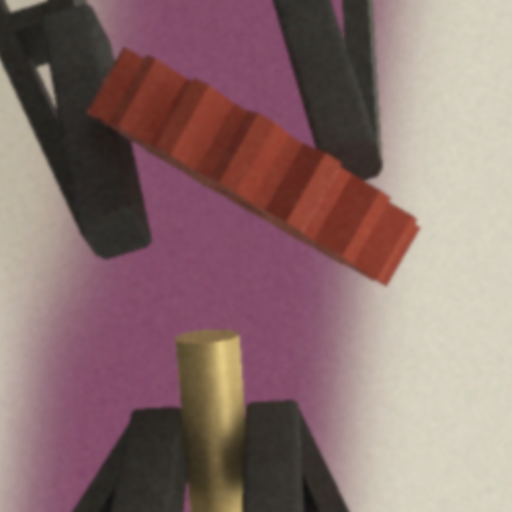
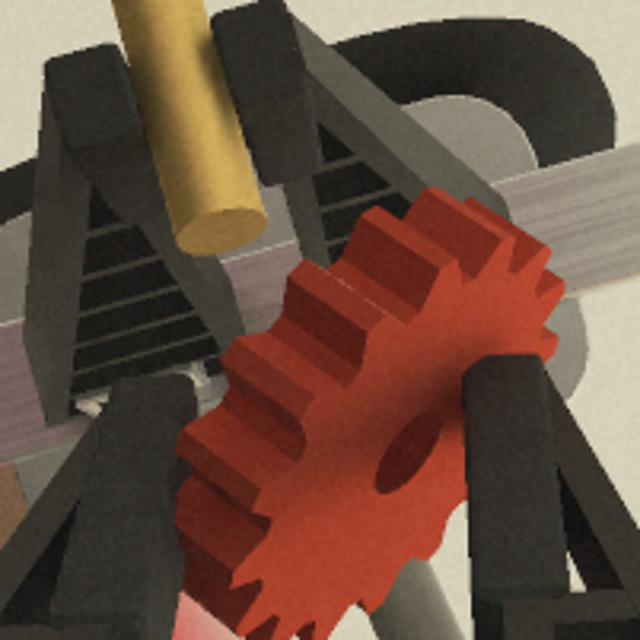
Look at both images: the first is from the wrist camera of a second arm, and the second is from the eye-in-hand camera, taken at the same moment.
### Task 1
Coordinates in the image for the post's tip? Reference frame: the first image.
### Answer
(207, 336)

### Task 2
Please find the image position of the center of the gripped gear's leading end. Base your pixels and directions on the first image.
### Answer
(238, 201)

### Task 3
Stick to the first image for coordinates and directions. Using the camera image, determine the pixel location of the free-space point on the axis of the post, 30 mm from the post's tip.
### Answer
(184, 55)

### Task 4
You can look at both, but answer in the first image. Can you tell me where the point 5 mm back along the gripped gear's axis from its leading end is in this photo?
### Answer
(262, 159)

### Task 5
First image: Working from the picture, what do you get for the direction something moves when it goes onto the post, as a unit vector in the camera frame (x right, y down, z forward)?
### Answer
[0.06, 0.97, 0.24]

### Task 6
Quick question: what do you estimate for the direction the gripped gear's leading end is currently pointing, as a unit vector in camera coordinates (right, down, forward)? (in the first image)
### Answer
[-0.50, 0.86, 0.06]

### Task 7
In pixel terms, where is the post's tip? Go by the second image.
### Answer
(222, 231)

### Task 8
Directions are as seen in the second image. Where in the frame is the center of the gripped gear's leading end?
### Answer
(336, 399)

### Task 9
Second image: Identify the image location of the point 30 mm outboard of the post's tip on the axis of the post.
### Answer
(326, 601)

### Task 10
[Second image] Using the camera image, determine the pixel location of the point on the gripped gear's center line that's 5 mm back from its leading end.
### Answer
(386, 435)

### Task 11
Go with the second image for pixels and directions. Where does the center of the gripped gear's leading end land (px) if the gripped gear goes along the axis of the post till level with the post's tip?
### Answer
(285, 227)

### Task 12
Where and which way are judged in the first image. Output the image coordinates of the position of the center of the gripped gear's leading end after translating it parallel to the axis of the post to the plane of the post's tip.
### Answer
(248, 338)

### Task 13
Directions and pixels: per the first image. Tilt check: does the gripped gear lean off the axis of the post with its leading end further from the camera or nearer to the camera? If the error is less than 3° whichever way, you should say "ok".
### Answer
Nearer

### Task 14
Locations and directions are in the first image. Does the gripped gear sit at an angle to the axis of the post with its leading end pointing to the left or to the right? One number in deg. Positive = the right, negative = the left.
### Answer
-34

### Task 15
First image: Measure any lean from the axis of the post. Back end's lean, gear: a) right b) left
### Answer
a

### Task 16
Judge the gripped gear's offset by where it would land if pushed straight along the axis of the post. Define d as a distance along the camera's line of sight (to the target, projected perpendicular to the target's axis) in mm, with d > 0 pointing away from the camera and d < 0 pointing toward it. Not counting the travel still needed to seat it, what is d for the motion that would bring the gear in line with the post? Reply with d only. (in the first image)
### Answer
2.6
